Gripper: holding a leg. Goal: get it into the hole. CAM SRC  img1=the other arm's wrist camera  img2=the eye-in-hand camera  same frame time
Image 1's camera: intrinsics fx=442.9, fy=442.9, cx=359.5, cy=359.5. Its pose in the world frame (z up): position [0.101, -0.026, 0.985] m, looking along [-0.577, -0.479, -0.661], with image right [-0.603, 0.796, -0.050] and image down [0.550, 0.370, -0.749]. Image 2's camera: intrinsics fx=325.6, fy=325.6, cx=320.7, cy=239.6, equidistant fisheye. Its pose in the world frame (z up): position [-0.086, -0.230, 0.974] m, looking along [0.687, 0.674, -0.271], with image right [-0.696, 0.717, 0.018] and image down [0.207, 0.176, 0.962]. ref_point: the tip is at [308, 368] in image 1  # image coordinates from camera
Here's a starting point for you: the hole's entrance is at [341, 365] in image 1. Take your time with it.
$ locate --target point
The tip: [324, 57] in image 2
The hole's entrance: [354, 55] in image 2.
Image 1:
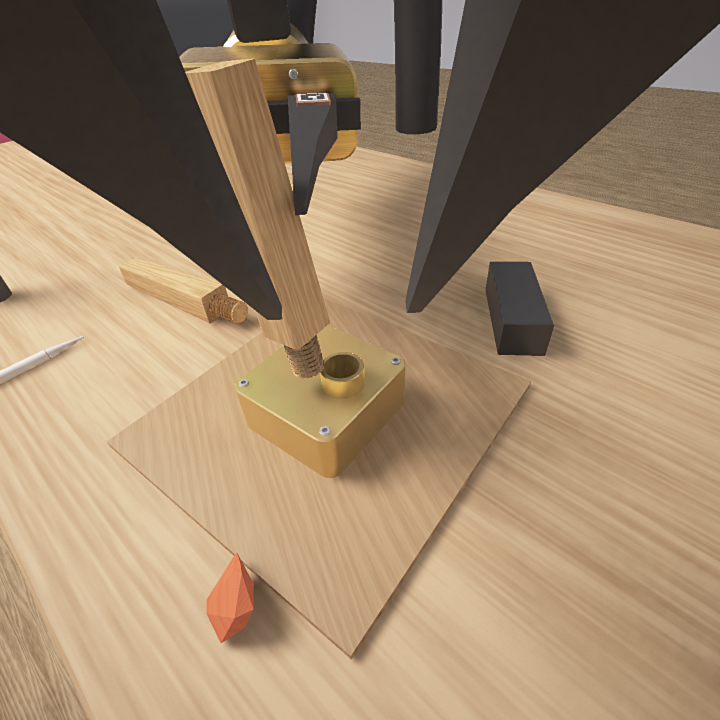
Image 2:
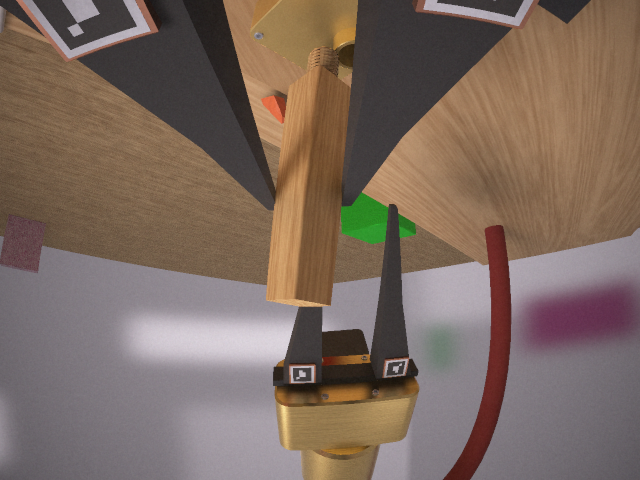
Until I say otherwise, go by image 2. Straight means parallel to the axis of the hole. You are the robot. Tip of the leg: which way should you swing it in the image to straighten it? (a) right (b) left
b

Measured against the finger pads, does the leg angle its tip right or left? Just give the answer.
right

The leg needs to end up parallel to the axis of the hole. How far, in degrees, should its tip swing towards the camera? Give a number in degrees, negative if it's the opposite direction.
2

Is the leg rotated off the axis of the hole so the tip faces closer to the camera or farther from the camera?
farther

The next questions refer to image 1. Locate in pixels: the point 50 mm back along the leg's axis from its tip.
[280, 276]

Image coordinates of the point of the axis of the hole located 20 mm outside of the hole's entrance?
[338, 333]

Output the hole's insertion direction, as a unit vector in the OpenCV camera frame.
[0.05, 0.75, 0.66]

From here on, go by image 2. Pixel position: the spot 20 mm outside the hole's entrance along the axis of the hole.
[357, 82]

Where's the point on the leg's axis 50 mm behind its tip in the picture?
[315, 131]

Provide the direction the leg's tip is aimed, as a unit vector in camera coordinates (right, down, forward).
[0.08, -0.95, 0.30]

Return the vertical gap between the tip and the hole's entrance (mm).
1 mm

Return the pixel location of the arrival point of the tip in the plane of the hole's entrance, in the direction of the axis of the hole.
[324, 55]

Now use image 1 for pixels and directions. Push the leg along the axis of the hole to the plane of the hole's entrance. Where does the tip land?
[308, 370]
